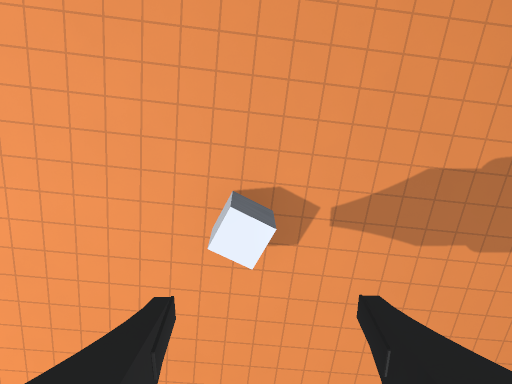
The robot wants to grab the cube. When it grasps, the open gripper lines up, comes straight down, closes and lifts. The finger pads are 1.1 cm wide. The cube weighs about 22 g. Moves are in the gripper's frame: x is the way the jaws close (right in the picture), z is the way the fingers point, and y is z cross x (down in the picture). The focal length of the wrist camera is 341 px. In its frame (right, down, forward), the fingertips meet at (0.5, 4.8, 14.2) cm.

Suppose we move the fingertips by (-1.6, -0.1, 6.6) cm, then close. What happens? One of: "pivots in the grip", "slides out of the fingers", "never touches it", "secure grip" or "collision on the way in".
secure grip
